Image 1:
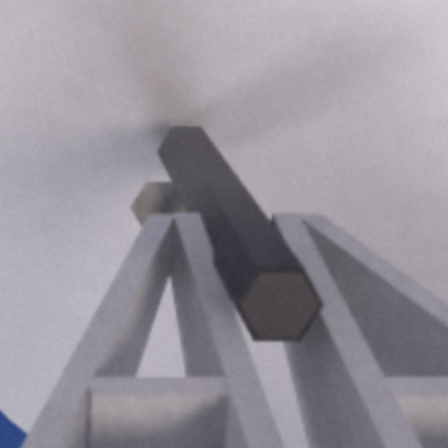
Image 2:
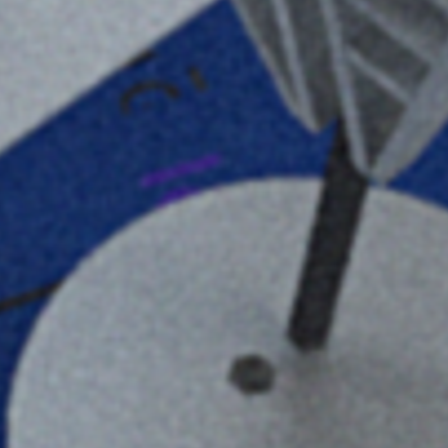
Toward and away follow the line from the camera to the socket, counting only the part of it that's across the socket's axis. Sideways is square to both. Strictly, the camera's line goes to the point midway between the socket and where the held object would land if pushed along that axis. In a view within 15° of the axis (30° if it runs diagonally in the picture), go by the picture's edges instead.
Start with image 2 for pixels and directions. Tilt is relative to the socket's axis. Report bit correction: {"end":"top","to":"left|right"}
{"end":"top","to":"left"}

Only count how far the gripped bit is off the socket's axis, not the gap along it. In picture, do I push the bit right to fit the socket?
No

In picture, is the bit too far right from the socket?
Yes

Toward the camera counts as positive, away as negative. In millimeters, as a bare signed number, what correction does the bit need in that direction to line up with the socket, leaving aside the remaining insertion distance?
3.6

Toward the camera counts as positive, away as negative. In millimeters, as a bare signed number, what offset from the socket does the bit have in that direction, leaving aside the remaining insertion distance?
-3.6

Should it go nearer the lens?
Yes

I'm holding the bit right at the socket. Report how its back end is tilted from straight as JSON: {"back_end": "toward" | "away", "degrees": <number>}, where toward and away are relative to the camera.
{"back_end": "away", "degrees": 7}

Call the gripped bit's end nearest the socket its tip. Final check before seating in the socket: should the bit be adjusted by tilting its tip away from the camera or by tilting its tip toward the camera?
It should be adjusted by tilting its tip 7° away from the camera.
